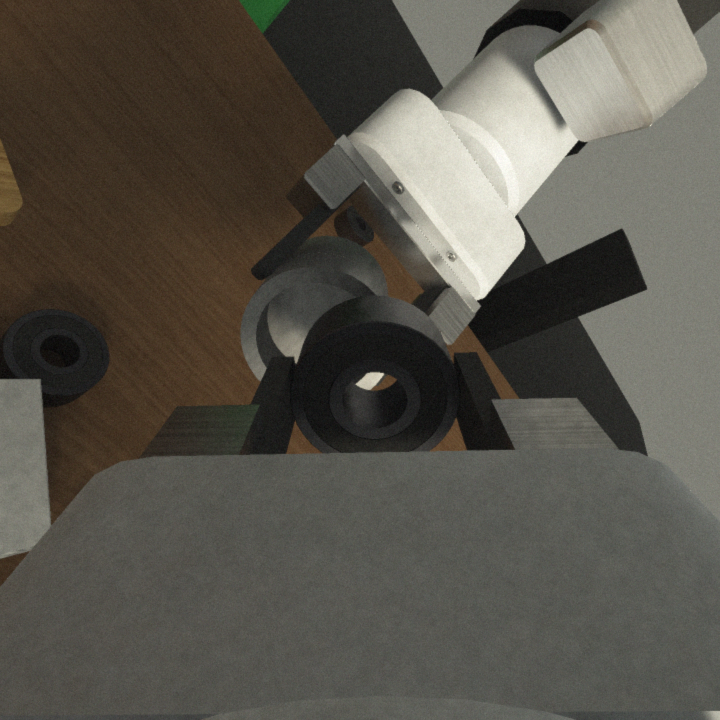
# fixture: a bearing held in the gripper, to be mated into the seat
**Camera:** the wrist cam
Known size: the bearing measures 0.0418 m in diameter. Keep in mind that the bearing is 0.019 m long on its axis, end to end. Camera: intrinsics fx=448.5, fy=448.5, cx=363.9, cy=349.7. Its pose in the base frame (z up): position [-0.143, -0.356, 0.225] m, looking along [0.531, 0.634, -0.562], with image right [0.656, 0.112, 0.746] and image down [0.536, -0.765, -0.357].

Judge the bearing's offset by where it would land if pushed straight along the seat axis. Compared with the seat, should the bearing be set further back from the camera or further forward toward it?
Further back
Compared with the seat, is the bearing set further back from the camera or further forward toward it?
Further forward
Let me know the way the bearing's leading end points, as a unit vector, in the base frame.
[0.27, 0.90, -0.36]
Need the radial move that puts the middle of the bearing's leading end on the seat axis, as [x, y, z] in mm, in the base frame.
[-9.1, -4.2, -17.3]
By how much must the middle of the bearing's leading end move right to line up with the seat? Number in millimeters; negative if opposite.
-19
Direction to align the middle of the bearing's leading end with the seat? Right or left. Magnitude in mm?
19 mm left
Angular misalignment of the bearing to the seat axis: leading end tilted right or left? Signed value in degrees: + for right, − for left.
0
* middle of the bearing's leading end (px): [374, 366]
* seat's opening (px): [317, 342]
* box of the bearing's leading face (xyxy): [301, 295, 447, 427]
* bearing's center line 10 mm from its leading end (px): [374, 383]
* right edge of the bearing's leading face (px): [446, 375]
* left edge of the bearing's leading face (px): [300, 357]
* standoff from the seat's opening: 28 mm
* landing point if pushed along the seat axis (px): [373, 328]
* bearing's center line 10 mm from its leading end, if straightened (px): [374, 383]
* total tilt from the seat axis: 0°
